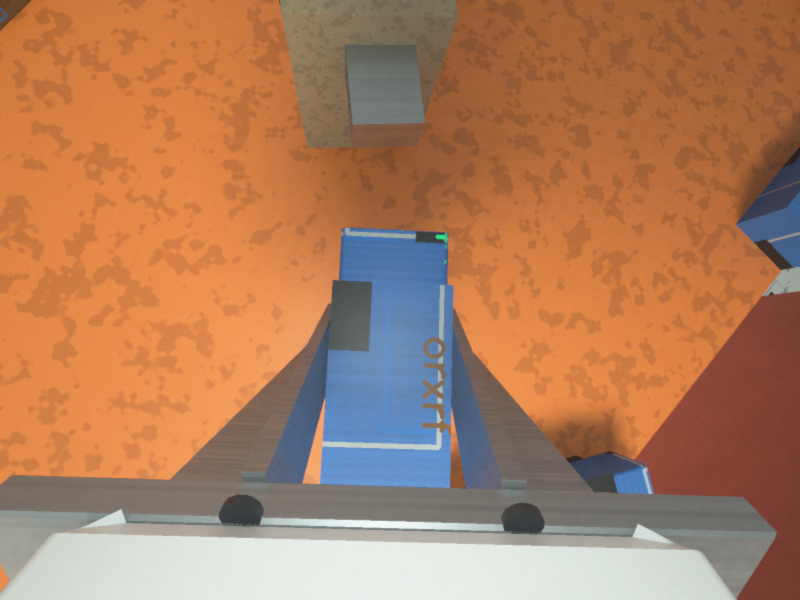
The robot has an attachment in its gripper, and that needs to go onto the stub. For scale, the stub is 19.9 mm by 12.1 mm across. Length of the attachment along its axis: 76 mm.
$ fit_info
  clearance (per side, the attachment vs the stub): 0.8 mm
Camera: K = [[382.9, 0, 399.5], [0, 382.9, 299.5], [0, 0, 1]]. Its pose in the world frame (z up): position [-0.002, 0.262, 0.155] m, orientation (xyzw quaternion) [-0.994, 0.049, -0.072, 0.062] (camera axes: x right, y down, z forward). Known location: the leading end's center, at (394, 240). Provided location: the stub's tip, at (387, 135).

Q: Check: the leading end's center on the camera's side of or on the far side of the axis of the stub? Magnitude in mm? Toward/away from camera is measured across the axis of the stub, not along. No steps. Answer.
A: far side, 5 mm
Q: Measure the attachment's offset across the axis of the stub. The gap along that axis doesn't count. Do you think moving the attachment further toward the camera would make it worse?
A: No
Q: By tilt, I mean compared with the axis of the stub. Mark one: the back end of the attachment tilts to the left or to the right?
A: left
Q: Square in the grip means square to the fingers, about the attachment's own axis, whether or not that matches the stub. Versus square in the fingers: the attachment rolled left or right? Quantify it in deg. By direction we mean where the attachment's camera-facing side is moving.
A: right, 1°
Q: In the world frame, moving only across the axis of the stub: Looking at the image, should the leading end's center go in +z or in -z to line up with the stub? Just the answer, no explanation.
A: +z
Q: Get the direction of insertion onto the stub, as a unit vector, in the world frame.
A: [0.00, 1.00, 0.00]
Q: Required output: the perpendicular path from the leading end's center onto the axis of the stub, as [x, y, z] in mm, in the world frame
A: [0.4, 0.0, 5.2]
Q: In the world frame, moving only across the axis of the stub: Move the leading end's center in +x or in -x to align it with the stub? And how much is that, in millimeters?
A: 0 mm
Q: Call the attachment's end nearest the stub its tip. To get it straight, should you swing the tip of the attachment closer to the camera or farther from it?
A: closer
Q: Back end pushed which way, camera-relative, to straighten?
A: Away from the camera.
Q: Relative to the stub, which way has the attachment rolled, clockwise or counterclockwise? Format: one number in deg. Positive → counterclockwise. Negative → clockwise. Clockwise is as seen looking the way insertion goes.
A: 6
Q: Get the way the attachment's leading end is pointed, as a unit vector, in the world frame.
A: [0.15, 0.99, -0.01]
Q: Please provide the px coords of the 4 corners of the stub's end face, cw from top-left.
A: (352, 124), (425, 122), (417, 145), (352, 147)
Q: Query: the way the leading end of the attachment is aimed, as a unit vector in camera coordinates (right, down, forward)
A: [0.04, -0.99, 0.14]
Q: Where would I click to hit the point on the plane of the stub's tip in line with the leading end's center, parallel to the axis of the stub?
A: (384, 145)
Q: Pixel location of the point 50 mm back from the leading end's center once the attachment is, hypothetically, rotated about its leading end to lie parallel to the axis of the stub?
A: (413, 416)
